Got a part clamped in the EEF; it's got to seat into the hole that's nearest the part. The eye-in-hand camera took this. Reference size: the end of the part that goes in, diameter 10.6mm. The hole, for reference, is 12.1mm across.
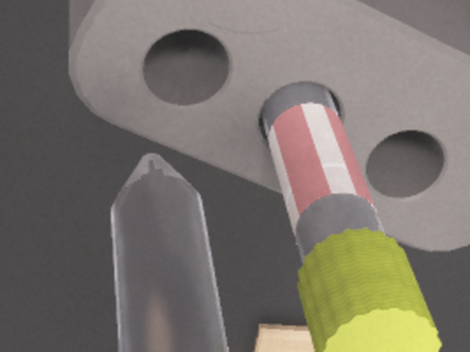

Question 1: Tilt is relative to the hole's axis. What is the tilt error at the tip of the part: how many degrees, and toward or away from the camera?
2° toward the camera
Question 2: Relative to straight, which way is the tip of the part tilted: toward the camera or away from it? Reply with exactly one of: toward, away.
toward
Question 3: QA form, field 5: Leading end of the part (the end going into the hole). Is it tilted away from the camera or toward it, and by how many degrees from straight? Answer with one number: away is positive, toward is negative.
-2°
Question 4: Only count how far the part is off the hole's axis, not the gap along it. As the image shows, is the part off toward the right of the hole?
No
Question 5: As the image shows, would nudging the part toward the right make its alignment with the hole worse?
No
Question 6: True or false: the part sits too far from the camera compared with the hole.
True
